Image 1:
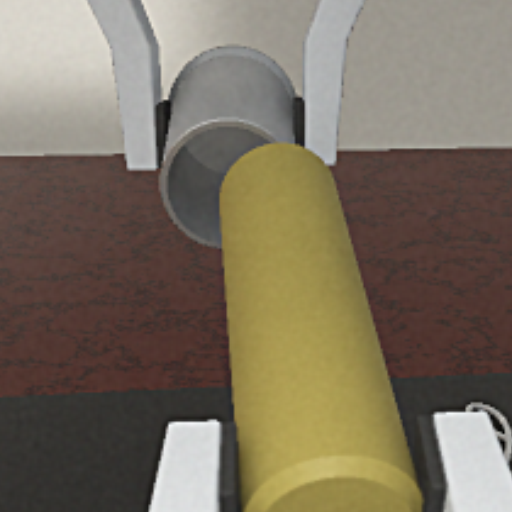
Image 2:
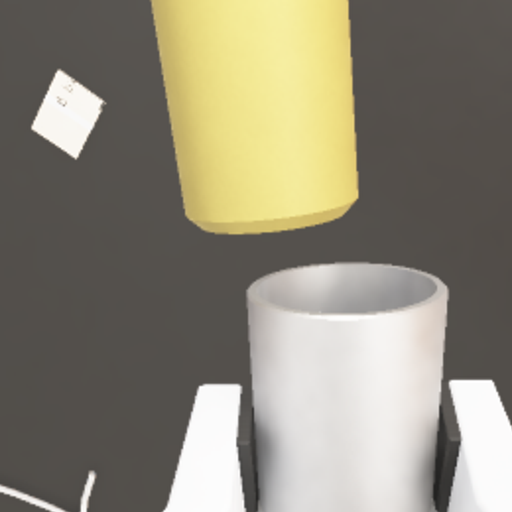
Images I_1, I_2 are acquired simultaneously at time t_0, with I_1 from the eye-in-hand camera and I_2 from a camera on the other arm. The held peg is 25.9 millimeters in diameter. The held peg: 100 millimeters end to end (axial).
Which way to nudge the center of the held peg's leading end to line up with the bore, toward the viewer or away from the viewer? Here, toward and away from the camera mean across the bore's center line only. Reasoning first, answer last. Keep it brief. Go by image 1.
Image 1: tip at [277, 196], bore at [228, 188]
Image 2: tip at [273, 218], bore at [346, 286]
Let g be the gap along the axis, d the offset away from image 1's camera, and s the offset to the right in image 1
s ≈ 11.1 mm
In image 1 it looks 1.0 mm out along the axis: 0.44 g + 0.9 d - 0.05 s = 1.0
In image 2 it looks 10.2 mm out along the axis: 0.96 g + 0.26 d - 0.01 s = 10.2
Solving: g = 11.8 mm, d = -4.1 mm
Answer: Away
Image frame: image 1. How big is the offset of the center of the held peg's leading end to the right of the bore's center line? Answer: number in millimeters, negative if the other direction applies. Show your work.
Tip at [277, 196], bore at [228, 188]
Gap along the axis ≈ 11.7 mm
Pushed straight in, it lands at [276, 172]
Its miss has a component of 47.7 px to the right
Scale that way ≈ 4.28 px/mm
Offset = 47.7 / 4.28 = 11.1 mm
Answer: 11.1
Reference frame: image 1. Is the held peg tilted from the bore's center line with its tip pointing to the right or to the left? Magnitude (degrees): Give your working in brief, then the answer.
Tip at [277, 196]
50 mm back along its center line: [299, 326]
If it were straight, that would be at [280, 325]
The difference has a component of 18.8 px to the right
At about 5.5 px/mm, that's 18.8 / 5.5 = 3.4 mm
Its rear end leans asin(3.4 / 50) = 4° that way, so its tip points to the left
Answer: 4° left
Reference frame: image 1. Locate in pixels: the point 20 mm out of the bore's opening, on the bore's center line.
[226, 230]
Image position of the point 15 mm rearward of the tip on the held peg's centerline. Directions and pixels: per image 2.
[261, 109]
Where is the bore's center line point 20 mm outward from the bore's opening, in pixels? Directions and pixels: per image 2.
[346, 154]
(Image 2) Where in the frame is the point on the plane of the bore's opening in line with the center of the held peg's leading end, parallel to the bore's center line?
[276, 294]
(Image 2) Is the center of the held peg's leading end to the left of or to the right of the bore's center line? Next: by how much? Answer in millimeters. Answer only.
11.3 mm left
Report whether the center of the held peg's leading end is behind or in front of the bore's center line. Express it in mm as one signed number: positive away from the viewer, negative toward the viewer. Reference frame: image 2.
-3.6
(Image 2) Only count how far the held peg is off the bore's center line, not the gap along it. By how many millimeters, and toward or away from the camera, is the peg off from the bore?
3.6 mm toward the camera.
